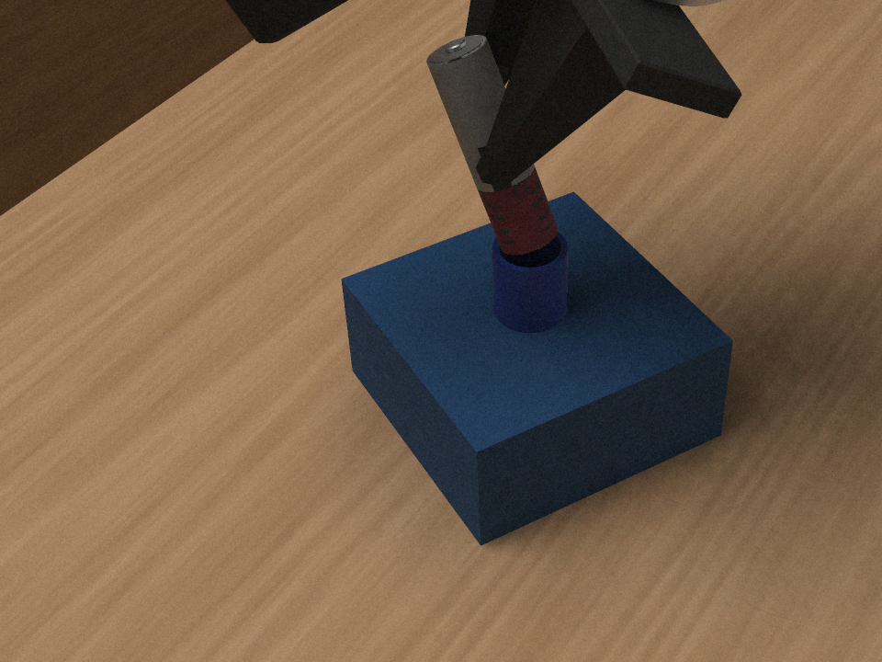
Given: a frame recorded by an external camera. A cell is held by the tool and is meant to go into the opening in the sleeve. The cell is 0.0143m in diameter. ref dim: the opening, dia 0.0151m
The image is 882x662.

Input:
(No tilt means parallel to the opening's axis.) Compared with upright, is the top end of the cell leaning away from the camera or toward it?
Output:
away
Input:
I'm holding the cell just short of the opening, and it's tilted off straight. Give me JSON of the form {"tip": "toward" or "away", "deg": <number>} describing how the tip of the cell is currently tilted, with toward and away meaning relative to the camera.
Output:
{"tip": "toward", "deg": 12}
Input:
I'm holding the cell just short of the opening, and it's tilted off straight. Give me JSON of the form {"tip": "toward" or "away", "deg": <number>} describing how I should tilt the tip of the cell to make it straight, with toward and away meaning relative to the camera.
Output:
{"tip": "away", "deg": 12}
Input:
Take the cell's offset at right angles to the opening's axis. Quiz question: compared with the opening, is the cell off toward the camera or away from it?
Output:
Toward it
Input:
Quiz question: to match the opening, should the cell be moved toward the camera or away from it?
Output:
Away from it
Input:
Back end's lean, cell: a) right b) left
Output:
b
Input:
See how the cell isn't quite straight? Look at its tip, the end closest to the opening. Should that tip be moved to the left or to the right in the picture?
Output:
Left
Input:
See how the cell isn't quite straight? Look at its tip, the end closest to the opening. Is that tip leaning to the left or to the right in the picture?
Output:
Right
